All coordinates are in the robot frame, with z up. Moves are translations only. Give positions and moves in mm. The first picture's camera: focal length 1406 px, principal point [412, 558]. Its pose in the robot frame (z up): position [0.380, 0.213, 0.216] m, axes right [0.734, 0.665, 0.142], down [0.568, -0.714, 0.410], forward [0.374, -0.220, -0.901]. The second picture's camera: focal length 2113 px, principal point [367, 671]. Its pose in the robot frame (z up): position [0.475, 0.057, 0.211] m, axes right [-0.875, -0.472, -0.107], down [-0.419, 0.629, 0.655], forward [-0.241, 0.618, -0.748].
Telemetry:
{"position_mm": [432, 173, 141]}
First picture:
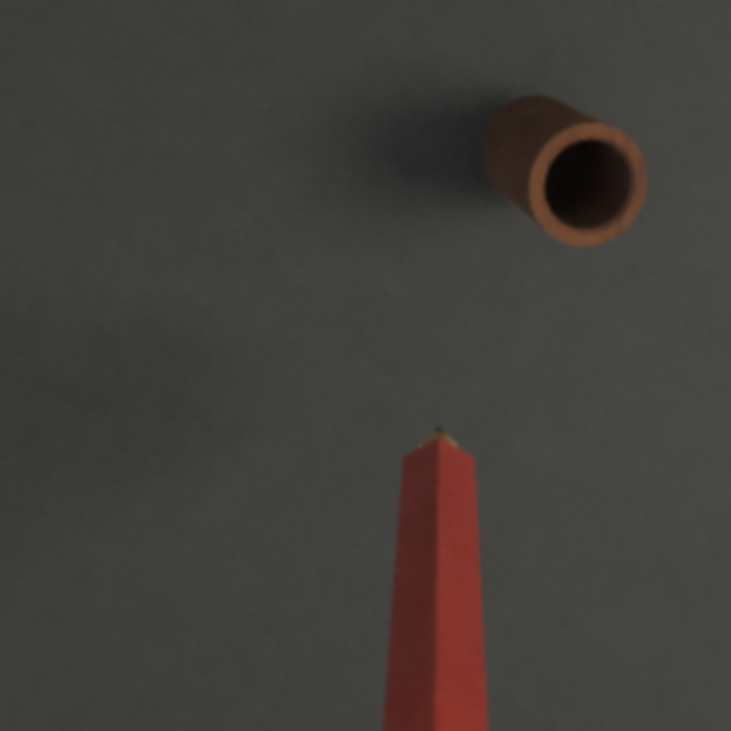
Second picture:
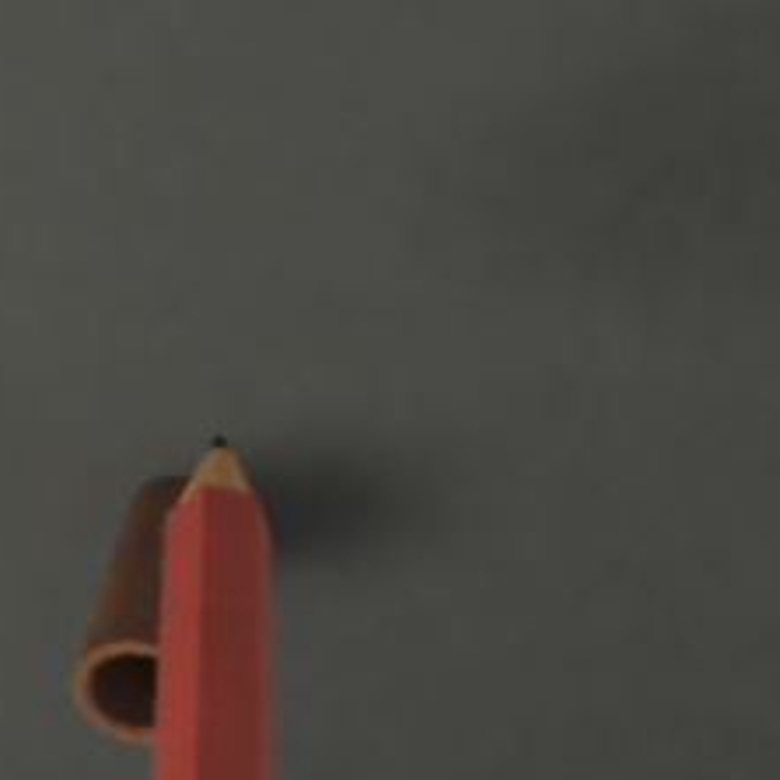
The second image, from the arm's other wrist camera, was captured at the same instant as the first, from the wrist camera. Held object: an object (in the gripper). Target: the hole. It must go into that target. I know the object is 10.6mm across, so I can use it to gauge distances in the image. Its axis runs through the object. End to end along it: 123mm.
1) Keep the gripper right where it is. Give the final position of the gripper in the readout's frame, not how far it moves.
[432, 173, 141]

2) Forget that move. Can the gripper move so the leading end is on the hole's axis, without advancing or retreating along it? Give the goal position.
[424, 211, 141]
